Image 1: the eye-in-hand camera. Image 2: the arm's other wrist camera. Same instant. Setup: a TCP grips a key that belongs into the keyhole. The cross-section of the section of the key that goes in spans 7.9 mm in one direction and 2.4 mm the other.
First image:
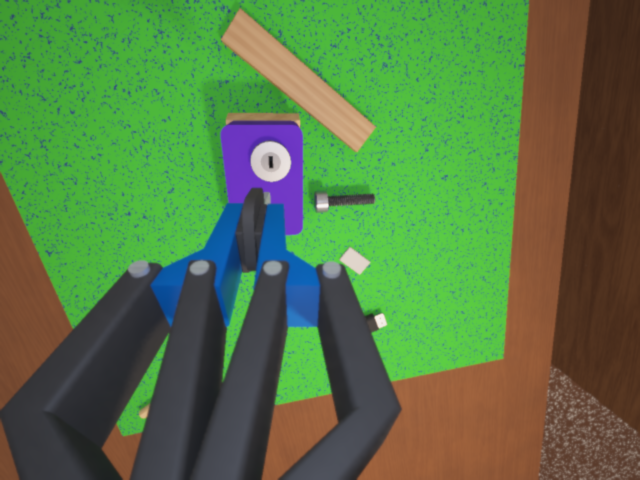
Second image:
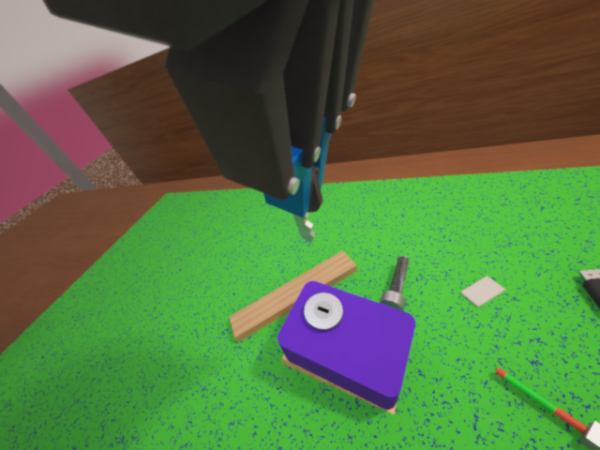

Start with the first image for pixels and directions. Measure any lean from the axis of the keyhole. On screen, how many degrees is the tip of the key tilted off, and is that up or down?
4°, down

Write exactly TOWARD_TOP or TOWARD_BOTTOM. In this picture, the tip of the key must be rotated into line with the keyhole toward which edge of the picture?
TOWARD_TOP

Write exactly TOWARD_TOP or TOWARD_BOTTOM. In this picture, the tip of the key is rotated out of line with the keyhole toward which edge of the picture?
TOWARD_BOTTOM

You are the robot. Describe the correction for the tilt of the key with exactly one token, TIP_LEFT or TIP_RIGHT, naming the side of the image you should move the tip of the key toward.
TIP_LEFT
